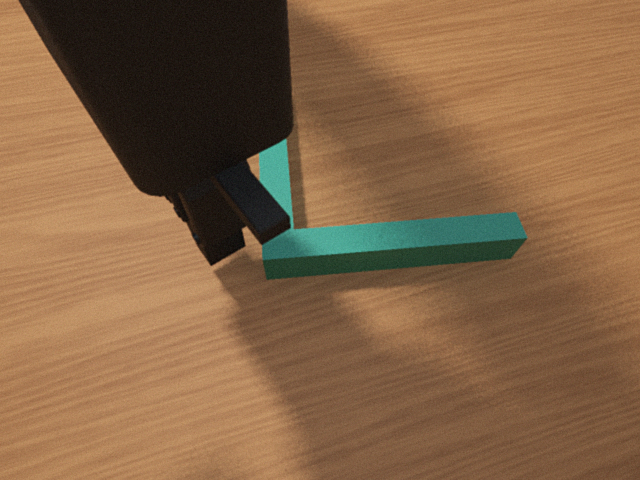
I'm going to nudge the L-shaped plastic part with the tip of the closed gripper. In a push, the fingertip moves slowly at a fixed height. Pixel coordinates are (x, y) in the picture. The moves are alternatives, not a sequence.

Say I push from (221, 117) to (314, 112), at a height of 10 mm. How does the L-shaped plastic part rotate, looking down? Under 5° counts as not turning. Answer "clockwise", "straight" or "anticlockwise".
clockwise

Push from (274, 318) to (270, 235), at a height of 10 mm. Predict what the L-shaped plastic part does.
It slides, and turns clockwise by about 15° (seen from above).

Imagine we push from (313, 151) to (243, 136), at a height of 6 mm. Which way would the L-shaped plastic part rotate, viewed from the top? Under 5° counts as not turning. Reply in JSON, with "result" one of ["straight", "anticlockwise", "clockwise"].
{"result": "anticlockwise"}
